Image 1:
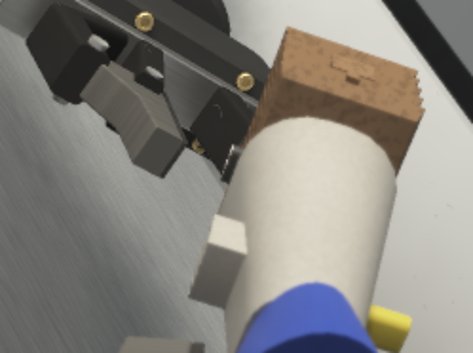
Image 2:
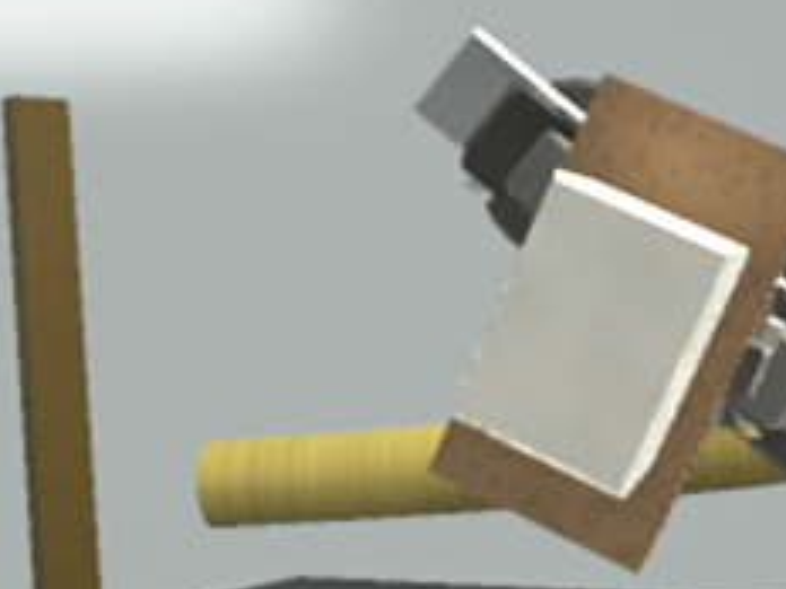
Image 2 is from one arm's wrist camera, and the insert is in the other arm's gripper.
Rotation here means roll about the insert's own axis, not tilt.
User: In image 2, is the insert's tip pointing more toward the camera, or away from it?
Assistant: toward

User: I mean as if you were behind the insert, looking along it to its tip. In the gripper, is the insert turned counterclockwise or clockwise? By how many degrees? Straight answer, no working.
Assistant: clockwise, 15.8 degrees
